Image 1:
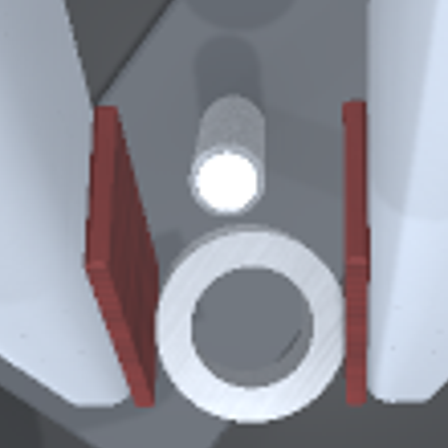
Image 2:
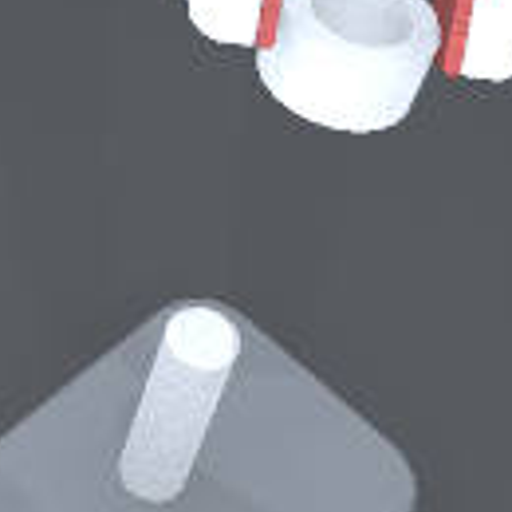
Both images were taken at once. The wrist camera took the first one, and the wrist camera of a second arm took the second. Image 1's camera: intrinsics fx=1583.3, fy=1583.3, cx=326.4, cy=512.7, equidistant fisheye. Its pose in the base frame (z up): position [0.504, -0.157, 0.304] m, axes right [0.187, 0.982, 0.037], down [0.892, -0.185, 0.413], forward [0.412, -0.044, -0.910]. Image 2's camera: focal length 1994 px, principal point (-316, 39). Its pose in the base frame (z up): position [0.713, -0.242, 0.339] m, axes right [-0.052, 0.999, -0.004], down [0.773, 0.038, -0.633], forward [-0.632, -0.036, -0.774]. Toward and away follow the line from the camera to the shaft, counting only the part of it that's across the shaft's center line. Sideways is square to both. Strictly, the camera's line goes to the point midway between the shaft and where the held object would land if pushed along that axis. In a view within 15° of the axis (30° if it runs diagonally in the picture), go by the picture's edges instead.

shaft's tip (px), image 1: (227, 182)
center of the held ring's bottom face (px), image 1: (246, 313)
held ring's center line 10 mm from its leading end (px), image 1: (251, 326)
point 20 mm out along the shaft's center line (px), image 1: (223, 213)
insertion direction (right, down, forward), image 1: [-0.04, -0.41, 0.91]
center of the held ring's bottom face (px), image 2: (333, 78)
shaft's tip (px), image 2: (204, 333)
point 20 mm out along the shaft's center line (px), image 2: (231, 261)
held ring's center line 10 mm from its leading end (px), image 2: (358, 19)
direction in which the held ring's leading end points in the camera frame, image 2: [-0.10, 0.74, 0.67]
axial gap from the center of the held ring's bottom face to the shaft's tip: 64 mm
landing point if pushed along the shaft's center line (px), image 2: (227, 341)
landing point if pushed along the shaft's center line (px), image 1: (251, 184)
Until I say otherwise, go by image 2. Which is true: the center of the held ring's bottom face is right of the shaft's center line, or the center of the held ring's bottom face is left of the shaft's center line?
right
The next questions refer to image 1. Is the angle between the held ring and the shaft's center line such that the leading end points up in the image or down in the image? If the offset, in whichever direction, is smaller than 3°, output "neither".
down
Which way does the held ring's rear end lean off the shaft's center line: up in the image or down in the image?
up
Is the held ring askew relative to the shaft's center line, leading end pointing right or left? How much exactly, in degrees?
4° left
